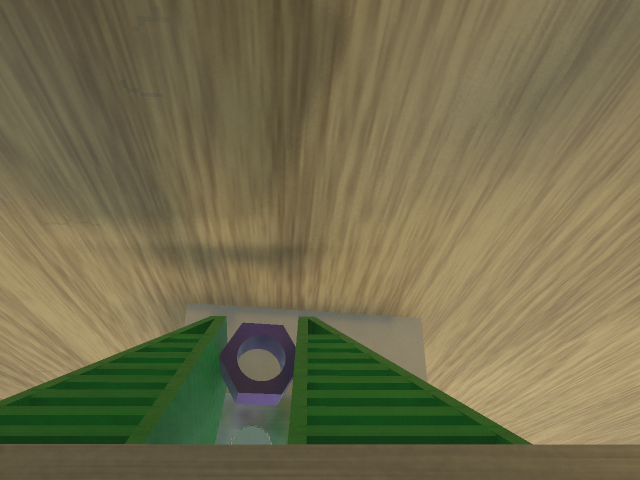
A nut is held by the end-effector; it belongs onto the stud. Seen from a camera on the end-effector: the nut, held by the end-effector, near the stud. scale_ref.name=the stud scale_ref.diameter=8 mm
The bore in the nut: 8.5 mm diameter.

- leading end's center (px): (257, 370)
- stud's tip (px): (251, 446)
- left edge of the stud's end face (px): (230, 446)
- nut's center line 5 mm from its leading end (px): (260, 361)
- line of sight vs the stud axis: 8.9 degrees
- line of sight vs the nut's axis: 20.0 degrees
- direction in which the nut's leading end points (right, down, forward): [-0.19, 0.53, 0.82]

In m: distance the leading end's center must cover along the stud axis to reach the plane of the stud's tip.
Can't tell exactly from nearly end-on: probably 0.0040 to 0.0160 m. A side view would help.
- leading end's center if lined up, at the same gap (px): (254, 441)
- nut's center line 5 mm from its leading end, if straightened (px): (260, 363)
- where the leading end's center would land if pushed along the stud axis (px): (254, 379)

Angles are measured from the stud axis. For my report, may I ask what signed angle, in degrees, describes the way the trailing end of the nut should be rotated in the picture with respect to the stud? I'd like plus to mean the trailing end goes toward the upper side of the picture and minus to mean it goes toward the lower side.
-4.4°

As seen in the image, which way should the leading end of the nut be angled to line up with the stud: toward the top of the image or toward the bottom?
top

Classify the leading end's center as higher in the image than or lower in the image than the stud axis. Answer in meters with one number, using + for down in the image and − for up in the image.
-0.0125
